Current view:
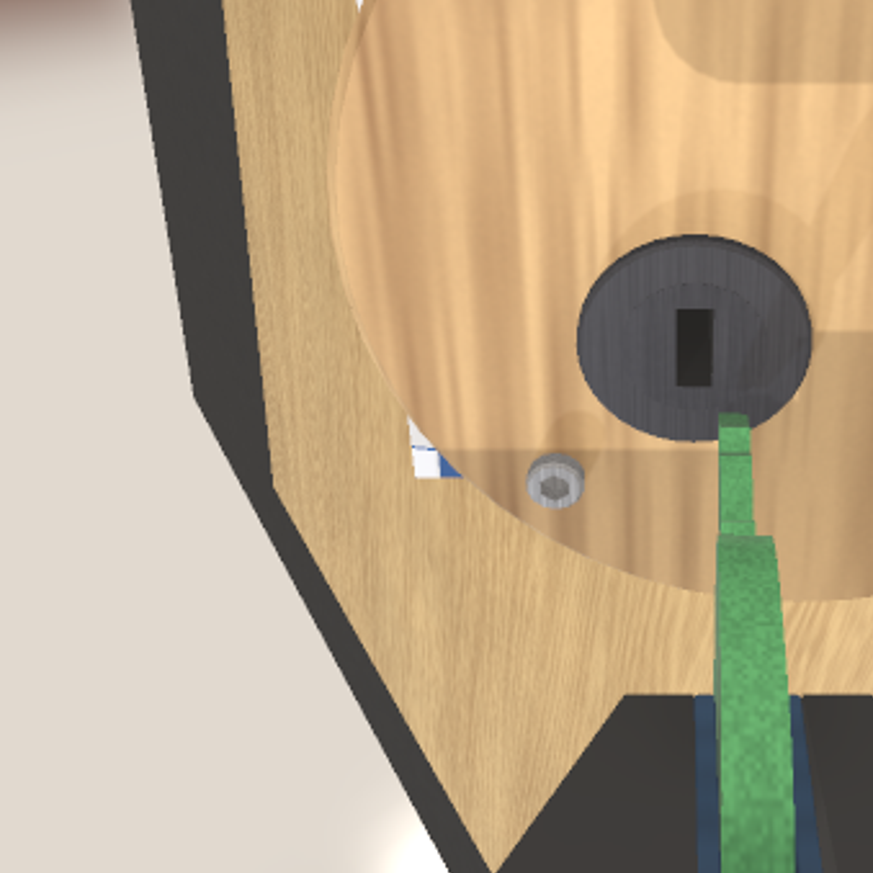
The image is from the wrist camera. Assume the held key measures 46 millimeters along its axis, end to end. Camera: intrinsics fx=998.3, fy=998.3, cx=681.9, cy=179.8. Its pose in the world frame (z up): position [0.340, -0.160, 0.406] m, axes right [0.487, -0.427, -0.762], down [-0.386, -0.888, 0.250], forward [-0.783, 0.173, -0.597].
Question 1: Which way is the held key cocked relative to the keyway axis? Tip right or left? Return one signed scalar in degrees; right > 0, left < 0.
+1.3

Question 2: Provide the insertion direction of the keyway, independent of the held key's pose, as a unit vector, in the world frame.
[-0.57, 0.51, -0.65]

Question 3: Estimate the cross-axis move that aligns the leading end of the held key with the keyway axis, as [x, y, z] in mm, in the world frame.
[3.1, 6.9, 2.7]

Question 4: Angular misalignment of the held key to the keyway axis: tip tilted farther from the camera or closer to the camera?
Closer

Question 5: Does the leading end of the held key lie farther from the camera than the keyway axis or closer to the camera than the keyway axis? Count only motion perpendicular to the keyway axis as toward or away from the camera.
Farther
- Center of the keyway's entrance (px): [694, 348]
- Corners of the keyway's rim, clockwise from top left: [676, 308], [714, 308], [712, 386], [675, 386]
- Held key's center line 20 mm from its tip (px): [739, 601]
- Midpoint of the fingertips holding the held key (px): [744, 773]
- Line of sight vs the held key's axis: 39.9°
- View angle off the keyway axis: 32.8°
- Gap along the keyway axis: 1.4 mm
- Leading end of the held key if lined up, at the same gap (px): [694, 356]
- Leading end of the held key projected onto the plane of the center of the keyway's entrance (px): [731, 414]
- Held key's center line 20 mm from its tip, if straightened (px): [745, 591]
